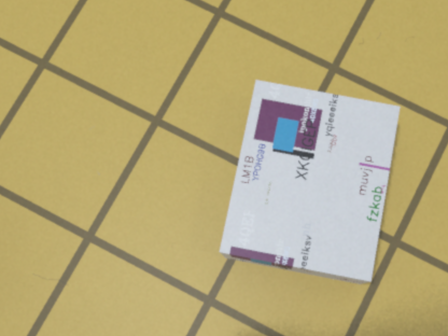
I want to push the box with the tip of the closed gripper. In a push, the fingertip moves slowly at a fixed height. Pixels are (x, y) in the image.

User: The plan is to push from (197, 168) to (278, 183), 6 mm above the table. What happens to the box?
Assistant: It slides along with almost no turn.
